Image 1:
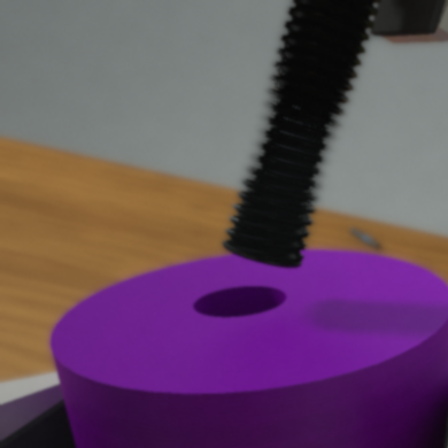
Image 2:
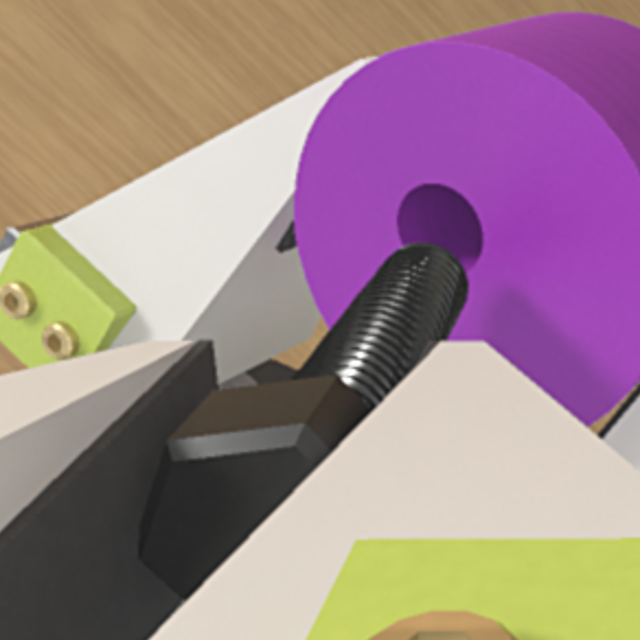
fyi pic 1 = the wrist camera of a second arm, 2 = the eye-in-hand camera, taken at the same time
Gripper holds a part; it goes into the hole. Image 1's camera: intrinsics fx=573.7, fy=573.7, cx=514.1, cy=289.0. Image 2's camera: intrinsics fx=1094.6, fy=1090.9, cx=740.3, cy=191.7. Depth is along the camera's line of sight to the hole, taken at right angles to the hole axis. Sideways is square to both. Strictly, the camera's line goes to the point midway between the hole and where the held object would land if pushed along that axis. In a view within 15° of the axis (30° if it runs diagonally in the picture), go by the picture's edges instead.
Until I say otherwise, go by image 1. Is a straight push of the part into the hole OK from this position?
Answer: Not yet. Tilt the part's back end 21 degrees left and 5 degrees towards the camera, pivoting on its leading end. Move the part 3 mm left and 3 mm away from the camera. Then guide it straight in.
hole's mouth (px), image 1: (241, 300)
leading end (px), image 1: (262, 256)
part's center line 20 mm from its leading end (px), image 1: (307, 102)
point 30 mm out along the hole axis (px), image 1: (209, 57)
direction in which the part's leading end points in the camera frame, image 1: [-0.32, 0.94, 0.11]
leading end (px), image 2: (424, 283)
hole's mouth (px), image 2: (439, 230)
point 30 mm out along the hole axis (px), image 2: (246, 330)
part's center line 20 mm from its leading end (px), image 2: (373, 363)
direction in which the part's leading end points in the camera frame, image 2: [-0.05, -0.28, 0.96]
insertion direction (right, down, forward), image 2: [0.32, -0.26, 0.91]
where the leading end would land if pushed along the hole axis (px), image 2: (459, 263)
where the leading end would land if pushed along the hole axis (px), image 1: (267, 305)
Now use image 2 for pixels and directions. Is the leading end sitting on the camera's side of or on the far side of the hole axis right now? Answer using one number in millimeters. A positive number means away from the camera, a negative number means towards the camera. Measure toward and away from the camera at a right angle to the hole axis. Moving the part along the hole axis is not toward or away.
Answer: 0
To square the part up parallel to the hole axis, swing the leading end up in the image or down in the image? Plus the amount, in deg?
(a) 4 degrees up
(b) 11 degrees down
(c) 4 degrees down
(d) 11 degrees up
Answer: b
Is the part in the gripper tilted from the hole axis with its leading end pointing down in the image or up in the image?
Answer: up
